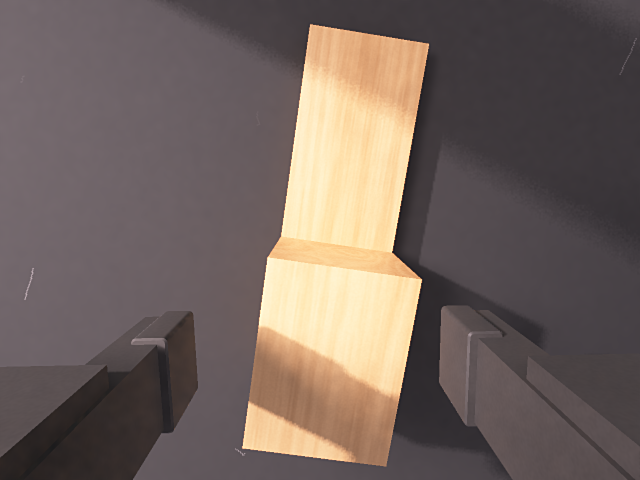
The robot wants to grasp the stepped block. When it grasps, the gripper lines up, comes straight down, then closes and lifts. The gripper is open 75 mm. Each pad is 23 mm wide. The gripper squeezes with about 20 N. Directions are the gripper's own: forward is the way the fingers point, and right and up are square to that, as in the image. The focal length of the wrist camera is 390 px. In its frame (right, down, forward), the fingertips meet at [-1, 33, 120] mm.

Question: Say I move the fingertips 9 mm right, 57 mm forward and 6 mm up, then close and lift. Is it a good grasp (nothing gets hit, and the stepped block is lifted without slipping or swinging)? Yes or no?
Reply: Yes

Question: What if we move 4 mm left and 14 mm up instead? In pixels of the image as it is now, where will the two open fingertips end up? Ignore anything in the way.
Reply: [180, 306] and [427, 302]

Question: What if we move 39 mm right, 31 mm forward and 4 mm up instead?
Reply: [321, 305] and [514, 301]
